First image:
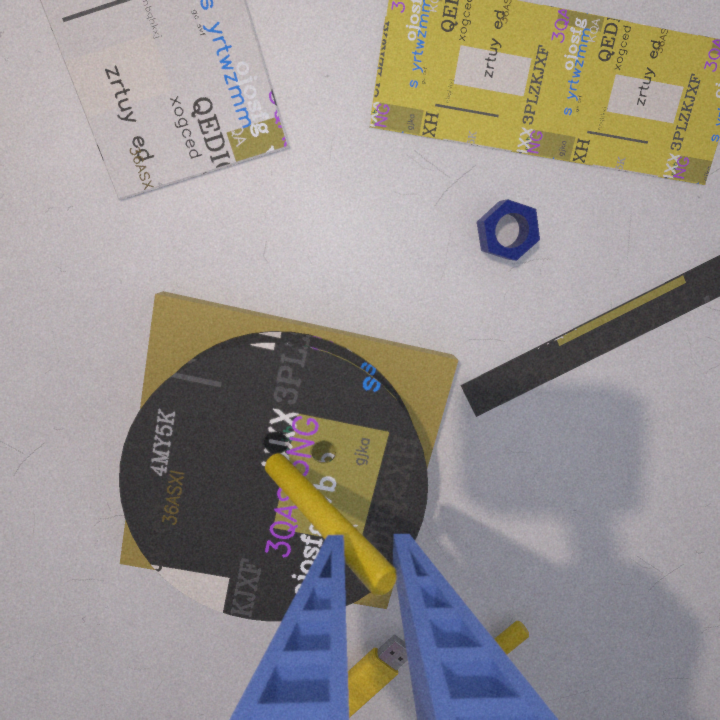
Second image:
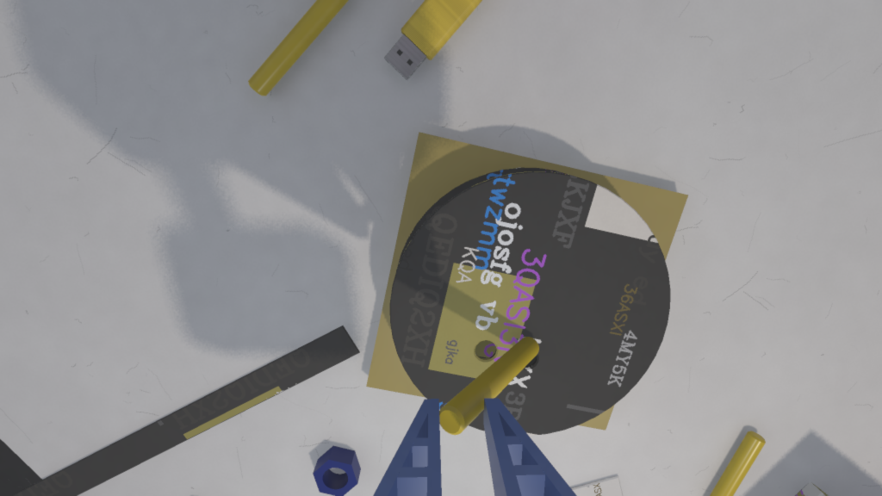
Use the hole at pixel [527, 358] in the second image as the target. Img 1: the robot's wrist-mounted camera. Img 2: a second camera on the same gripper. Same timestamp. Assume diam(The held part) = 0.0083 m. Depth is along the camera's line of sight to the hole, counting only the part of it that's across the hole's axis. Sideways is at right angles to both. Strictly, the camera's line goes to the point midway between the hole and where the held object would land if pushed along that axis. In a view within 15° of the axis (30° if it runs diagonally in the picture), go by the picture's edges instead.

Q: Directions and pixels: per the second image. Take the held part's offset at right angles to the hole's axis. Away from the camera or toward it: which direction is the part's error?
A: Toward the camera.
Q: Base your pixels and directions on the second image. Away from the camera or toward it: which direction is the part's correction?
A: Away from the camera.
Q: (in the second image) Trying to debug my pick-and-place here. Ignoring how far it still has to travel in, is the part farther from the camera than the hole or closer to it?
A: Closer
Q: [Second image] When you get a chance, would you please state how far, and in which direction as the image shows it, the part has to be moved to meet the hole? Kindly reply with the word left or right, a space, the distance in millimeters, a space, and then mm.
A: left 3.0 mm
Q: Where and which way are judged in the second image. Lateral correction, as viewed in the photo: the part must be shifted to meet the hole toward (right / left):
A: Left
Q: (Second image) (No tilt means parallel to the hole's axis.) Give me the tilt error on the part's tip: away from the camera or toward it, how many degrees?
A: Away from the camera, 19°
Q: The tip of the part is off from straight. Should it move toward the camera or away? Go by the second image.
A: toward
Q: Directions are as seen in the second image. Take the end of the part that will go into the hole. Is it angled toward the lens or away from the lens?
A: Away from the lens
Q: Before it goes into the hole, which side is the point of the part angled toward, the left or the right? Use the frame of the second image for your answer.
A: It's angled toward the right.
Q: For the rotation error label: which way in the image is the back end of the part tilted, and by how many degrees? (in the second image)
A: Left, 26°
